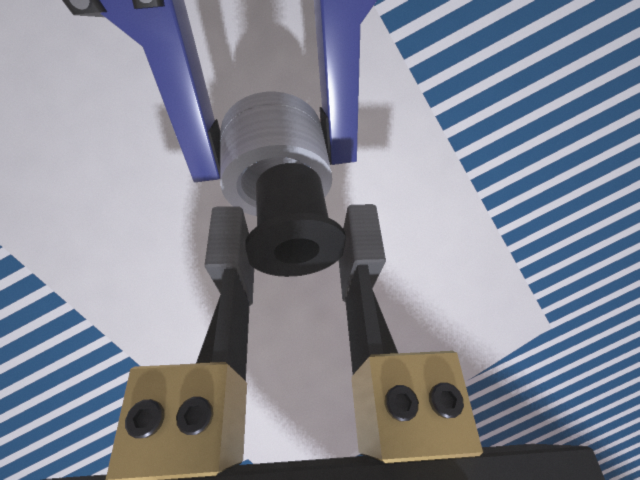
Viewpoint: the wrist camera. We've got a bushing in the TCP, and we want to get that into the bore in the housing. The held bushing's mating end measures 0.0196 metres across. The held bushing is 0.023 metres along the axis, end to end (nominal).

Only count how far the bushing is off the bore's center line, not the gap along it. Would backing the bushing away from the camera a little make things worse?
No

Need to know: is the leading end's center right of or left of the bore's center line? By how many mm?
right, 3.3 mm

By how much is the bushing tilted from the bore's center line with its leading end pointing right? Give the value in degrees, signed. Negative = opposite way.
0

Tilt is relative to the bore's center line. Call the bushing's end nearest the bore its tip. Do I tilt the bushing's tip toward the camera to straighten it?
Yes.

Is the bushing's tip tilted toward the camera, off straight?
No.

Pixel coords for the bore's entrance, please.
(278, 186)

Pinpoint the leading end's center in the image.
(289, 188)

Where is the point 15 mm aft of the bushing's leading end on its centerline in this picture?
(294, 228)

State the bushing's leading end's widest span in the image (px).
66 px

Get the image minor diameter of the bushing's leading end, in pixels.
46 px

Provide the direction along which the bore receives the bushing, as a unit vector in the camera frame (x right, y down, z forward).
[-0.15, -0.86, 0.49]

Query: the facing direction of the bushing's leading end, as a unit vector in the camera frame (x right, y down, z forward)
[-0.14, -0.82, 0.56]

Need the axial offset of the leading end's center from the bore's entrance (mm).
6.5 mm

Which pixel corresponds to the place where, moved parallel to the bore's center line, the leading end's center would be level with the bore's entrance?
(286, 171)

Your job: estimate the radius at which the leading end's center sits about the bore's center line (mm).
7.4 mm
